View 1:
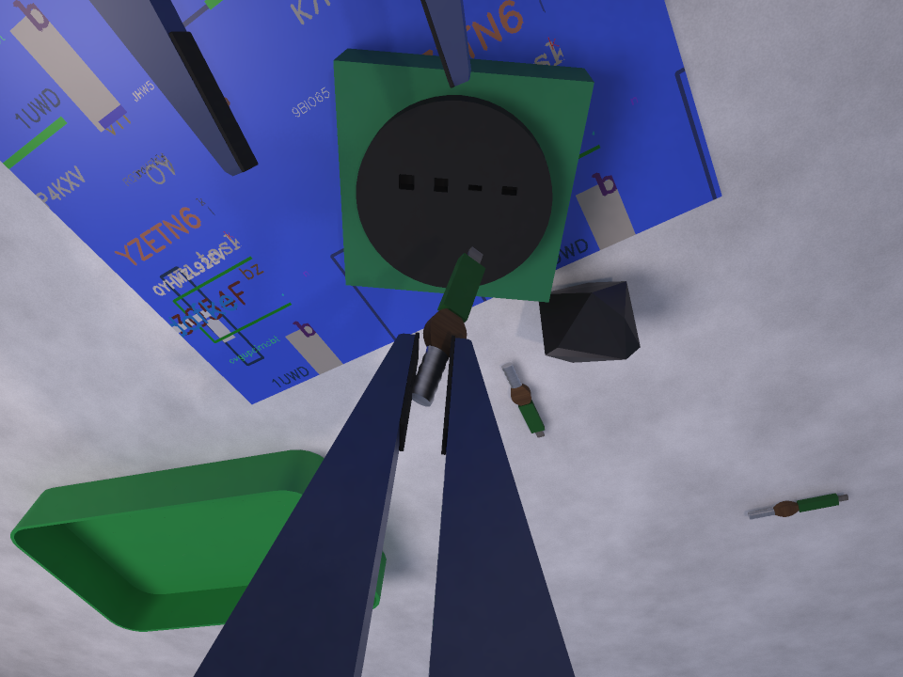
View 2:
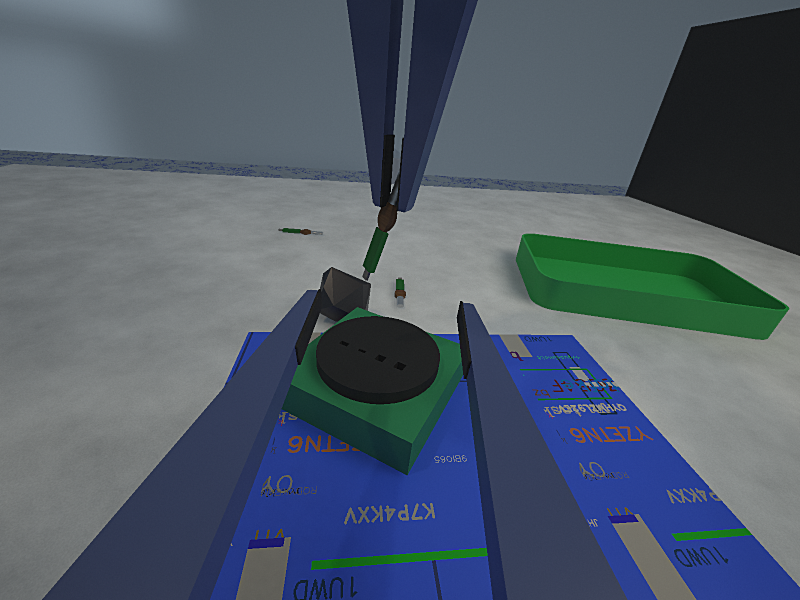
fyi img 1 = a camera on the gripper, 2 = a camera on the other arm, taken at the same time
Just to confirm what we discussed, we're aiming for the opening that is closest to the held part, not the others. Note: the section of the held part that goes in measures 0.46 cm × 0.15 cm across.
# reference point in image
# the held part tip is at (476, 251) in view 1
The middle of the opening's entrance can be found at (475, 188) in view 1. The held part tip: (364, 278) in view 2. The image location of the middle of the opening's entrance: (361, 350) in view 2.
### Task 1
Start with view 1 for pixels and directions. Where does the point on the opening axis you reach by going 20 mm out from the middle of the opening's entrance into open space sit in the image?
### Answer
(474, 208)
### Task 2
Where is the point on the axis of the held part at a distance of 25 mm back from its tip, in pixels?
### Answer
(456, 304)
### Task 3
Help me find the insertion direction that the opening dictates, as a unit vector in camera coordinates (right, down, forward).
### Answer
[0.05, -0.60, 0.80]
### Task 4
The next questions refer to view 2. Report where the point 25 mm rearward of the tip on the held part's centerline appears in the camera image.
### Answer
(379, 238)
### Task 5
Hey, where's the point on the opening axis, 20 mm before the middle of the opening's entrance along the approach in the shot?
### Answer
(363, 324)
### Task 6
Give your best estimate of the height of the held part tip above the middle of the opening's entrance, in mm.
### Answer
49.0
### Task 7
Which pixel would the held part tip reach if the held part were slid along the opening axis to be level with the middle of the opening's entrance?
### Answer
(361, 348)
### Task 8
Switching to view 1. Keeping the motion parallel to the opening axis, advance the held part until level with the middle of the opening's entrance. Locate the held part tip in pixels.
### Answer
(478, 193)
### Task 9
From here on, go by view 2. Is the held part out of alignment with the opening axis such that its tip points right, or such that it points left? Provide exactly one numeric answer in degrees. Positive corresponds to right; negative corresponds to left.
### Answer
-16.2
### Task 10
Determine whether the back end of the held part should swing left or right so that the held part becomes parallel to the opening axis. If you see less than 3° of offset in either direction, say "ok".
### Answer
left
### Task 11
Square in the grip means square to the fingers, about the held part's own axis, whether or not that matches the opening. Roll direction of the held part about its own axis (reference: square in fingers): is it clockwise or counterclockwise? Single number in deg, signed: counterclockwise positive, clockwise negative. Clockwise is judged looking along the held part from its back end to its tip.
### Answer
-30.7
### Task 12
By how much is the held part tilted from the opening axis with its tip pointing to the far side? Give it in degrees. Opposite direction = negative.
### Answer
-4.3
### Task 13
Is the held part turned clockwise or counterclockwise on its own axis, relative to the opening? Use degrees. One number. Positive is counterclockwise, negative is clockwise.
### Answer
-31.9
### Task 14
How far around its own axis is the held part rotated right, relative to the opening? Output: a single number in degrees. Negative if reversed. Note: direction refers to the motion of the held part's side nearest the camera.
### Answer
-31.9
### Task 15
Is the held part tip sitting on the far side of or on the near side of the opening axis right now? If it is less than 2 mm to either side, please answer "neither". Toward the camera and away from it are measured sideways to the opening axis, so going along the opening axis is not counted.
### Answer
far side
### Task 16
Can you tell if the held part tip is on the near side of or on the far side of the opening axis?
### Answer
far side
